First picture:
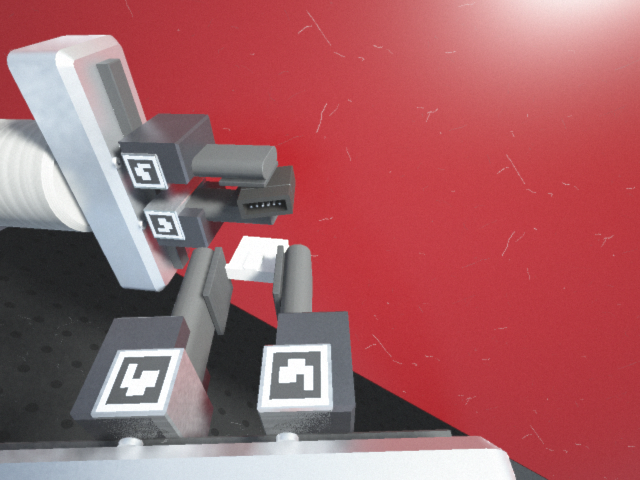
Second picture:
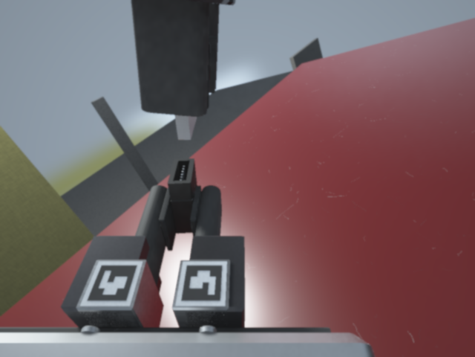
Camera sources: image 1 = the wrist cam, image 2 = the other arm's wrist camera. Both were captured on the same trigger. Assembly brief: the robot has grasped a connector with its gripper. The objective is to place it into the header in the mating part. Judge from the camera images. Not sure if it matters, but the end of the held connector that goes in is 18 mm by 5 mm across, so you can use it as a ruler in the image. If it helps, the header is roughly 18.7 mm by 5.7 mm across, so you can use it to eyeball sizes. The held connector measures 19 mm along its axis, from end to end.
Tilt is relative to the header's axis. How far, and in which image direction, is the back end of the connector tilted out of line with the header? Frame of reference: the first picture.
9.5° to the left
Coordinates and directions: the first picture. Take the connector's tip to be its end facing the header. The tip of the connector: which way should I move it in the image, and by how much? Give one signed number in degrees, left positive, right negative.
9.5°
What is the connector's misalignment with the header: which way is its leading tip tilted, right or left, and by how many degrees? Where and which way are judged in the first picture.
Right, 9.5 degrees
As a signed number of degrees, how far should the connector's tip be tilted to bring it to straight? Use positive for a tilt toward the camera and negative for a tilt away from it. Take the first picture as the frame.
-4.9°
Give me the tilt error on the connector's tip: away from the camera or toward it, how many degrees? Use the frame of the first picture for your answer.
Toward the camera, 4.9°
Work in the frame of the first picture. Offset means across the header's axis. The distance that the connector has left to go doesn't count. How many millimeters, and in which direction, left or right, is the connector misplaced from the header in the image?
3.2 mm, right
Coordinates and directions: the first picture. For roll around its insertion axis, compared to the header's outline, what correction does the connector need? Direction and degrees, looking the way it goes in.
Counterclockwise 5.3°
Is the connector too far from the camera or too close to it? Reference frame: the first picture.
Too far from the camera, by 3.9 mm.
